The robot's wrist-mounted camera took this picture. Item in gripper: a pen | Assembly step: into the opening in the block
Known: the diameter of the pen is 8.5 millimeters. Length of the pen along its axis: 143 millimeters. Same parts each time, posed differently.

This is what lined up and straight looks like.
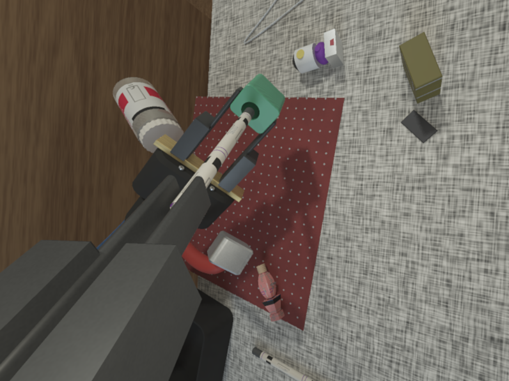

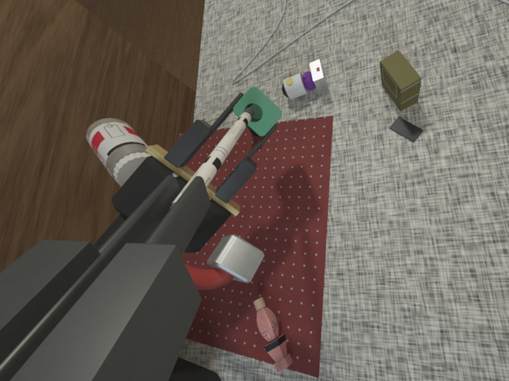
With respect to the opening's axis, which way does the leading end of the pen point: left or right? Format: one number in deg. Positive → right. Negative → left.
9
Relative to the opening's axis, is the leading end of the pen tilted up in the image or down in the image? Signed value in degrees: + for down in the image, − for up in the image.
-16

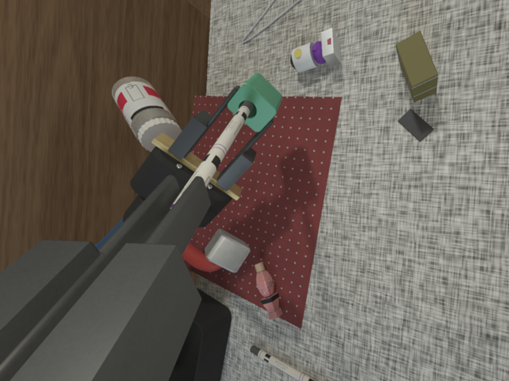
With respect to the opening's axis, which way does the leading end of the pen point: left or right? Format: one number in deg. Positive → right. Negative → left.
0
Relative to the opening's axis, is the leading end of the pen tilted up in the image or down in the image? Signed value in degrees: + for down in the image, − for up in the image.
-3

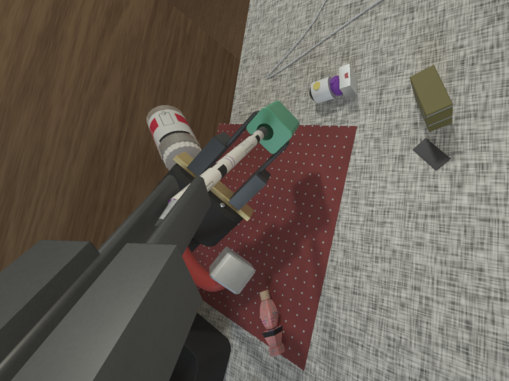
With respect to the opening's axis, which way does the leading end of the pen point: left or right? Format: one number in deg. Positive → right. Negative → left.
0
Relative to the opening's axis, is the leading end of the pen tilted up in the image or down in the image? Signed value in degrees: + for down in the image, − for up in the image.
0

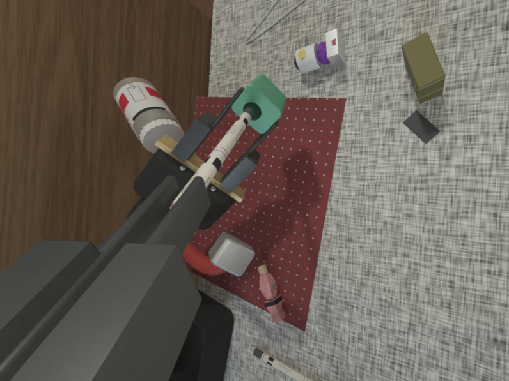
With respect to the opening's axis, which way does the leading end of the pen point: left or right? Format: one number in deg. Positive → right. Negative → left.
0
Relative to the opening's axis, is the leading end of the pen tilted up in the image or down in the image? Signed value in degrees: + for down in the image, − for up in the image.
0

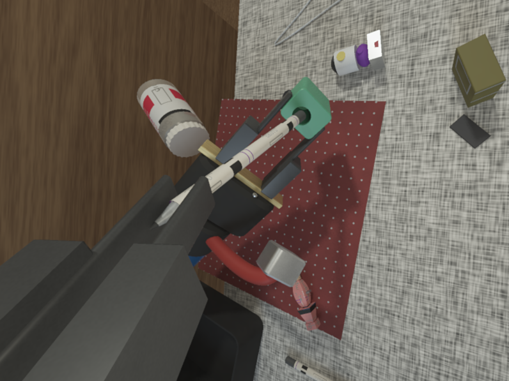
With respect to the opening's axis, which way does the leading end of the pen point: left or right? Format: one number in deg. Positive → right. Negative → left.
21
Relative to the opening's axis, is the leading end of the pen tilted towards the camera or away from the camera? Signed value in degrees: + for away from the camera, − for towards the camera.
-4
